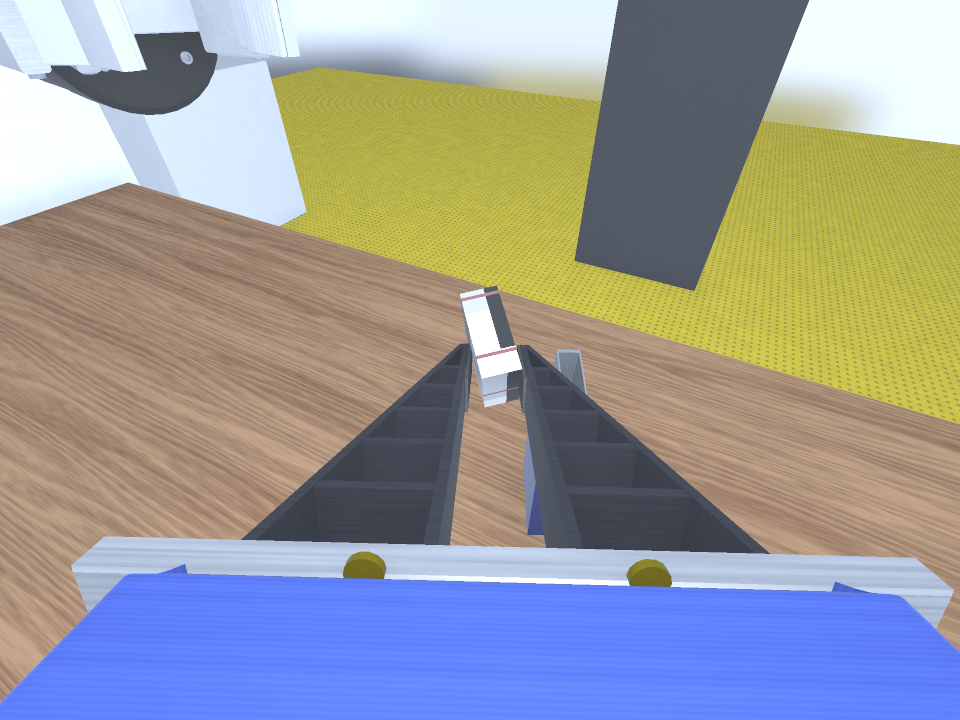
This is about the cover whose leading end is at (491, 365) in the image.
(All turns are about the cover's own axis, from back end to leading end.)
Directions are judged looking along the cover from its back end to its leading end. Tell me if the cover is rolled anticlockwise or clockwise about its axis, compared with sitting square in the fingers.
anticlockwise
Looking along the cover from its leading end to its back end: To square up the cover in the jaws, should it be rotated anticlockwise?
yes
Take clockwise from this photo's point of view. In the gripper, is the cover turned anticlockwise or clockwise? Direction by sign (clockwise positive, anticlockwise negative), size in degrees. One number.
-15
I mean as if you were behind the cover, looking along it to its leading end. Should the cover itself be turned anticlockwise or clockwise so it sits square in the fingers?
clockwise
